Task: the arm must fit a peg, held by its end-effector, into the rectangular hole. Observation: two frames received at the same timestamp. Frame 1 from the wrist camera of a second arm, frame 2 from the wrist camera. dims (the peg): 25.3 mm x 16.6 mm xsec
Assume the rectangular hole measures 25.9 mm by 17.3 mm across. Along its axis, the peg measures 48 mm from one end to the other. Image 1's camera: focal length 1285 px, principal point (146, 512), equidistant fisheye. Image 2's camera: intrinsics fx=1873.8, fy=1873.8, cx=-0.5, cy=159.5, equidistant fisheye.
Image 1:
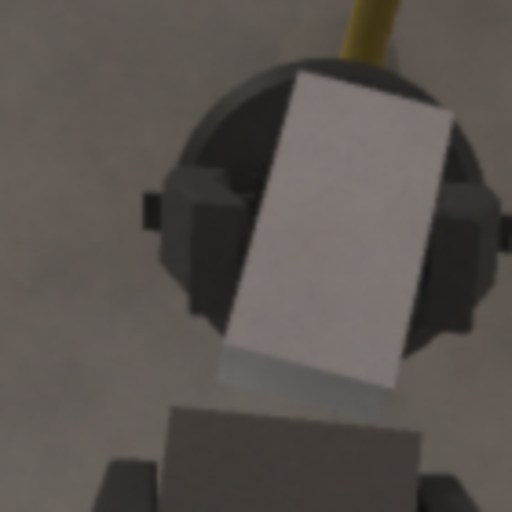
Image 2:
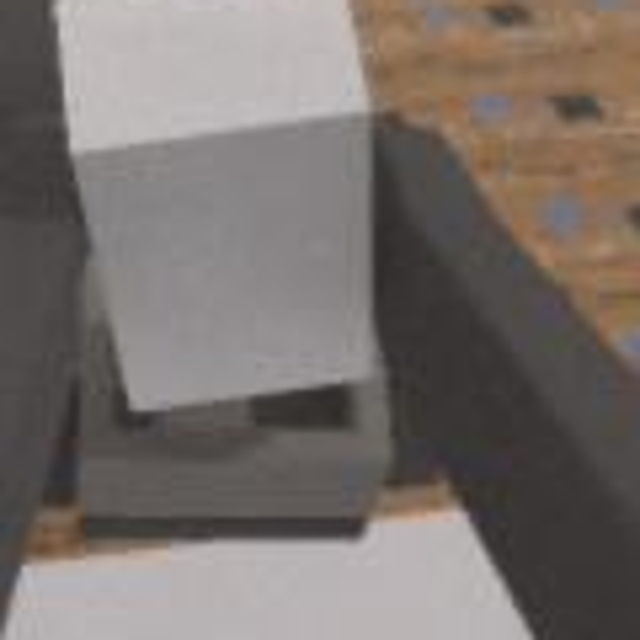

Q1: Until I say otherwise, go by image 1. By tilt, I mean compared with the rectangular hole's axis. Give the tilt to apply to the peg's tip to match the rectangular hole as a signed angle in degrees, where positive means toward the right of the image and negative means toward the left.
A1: +7.9°
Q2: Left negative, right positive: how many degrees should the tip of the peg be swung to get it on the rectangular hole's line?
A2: 7.9°
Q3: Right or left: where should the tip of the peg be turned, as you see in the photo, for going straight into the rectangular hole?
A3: right
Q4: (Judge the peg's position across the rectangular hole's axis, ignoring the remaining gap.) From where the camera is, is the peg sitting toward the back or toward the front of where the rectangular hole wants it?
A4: back
